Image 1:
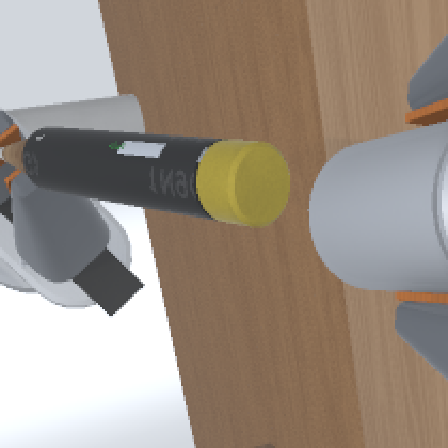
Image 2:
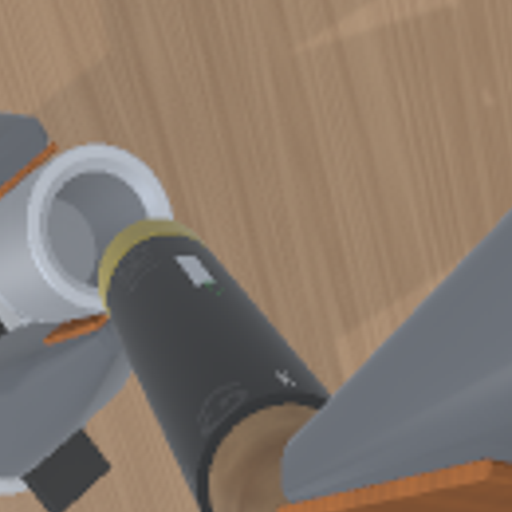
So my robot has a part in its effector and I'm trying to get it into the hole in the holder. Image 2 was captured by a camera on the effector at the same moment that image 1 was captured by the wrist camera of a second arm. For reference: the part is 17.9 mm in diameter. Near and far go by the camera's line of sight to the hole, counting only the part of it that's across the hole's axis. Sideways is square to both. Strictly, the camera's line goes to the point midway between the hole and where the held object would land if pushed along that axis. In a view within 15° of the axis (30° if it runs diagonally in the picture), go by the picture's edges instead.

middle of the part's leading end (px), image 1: [263, 185]
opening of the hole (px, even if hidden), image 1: [371, 217]
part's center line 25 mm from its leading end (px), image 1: [189, 176]
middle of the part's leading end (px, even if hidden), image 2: [155, 279]
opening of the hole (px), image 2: [102, 228]
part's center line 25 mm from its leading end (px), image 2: [182, 322]
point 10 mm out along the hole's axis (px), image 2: [120, 221]
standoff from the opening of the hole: 30.8 mm
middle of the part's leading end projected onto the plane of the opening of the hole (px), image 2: [96, 295]
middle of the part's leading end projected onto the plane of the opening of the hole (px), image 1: [337, 170]
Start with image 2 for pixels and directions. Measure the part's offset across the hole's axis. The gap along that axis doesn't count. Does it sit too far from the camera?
No.
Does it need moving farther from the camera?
Yes.
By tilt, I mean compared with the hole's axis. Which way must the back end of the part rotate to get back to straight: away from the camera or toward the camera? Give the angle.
Away from the camera, 15°
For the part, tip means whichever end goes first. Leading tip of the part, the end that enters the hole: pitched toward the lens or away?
Away
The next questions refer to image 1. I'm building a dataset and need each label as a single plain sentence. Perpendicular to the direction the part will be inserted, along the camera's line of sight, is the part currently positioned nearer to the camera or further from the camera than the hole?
It is positioned nearer to the camera.
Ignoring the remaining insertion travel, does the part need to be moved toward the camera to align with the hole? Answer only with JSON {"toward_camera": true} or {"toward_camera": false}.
{"toward_camera": false}
